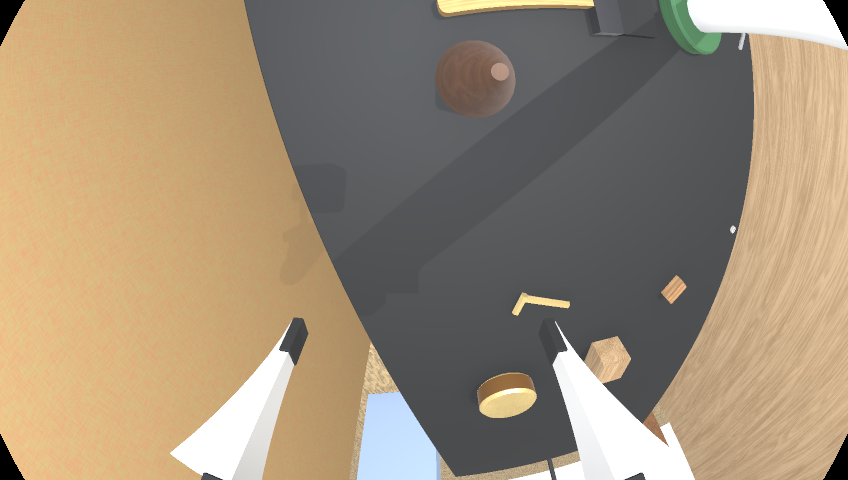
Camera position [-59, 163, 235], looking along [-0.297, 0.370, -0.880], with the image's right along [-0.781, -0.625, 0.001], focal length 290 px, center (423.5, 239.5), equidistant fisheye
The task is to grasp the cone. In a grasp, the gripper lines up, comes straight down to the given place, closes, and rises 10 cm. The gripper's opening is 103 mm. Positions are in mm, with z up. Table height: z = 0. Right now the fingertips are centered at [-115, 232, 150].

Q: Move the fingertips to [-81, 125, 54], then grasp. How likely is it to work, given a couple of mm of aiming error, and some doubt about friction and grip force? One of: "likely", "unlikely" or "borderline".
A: likely

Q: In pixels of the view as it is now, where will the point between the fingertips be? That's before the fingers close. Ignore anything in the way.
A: [492, 73]

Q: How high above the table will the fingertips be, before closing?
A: 54 mm

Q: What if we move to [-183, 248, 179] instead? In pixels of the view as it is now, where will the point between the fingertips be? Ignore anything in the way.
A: [510, 439]

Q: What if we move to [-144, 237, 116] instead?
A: [458, 313]

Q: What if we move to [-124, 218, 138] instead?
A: [461, 303]

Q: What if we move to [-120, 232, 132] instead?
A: [431, 307]
